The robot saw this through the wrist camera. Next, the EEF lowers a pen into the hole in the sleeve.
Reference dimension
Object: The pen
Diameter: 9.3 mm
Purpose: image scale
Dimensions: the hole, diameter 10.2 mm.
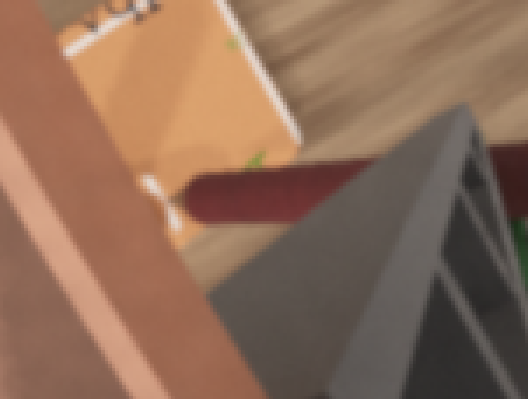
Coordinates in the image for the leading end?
[168, 200]
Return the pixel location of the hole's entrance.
[145, 216]
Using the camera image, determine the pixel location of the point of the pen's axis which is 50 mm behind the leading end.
[295, 194]
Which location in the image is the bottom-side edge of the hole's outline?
[144, 242]
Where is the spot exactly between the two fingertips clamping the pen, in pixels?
[487, 177]
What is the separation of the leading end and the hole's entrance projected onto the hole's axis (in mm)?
7.7 mm
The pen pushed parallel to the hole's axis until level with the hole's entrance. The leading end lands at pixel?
[153, 200]
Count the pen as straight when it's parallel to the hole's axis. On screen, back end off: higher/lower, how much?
Higher, 2°
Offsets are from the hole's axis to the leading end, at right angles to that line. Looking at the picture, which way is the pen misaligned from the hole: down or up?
Up
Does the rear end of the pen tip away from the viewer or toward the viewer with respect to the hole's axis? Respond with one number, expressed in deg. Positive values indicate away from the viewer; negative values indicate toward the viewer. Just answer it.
-1
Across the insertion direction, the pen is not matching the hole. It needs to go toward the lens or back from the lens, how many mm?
Toward the lens, 1.5 mm.
